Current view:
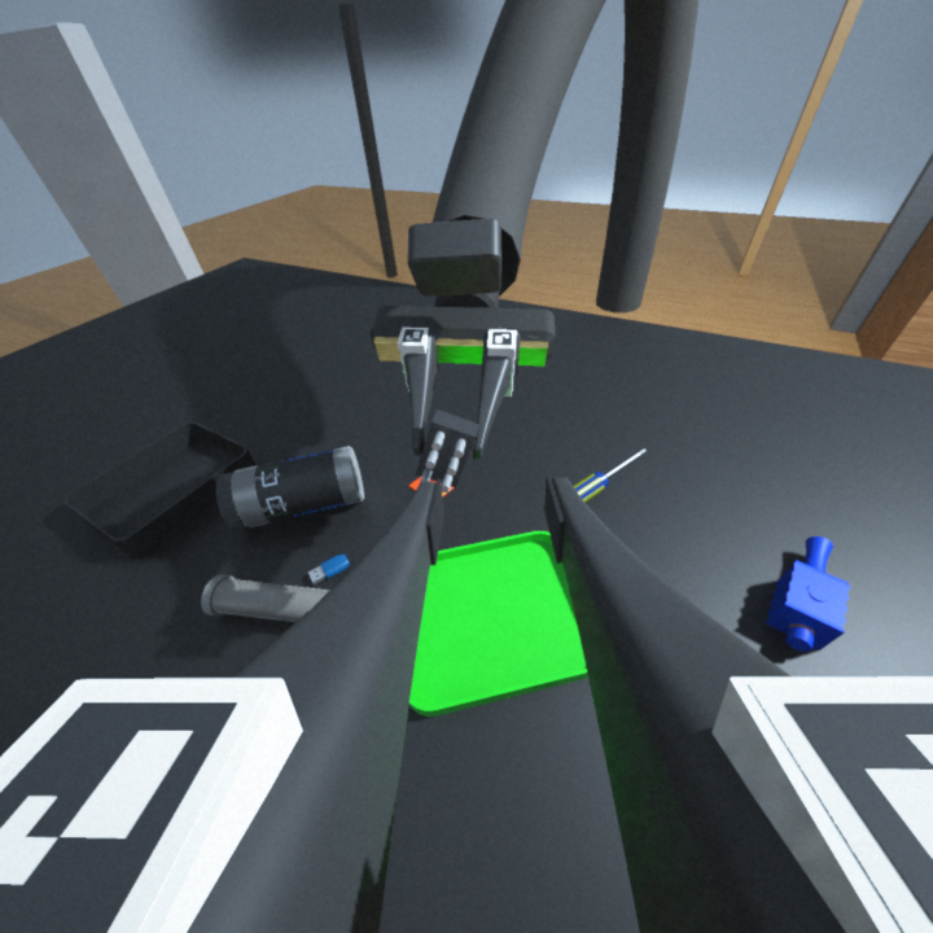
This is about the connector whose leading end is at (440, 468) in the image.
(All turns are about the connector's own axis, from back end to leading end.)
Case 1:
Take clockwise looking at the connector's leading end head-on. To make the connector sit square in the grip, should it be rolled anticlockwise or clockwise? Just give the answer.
anticlockwise
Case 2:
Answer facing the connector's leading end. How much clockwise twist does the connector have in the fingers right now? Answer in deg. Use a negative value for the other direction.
18
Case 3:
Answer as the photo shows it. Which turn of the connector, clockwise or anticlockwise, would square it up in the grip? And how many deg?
anticlockwise, 18°
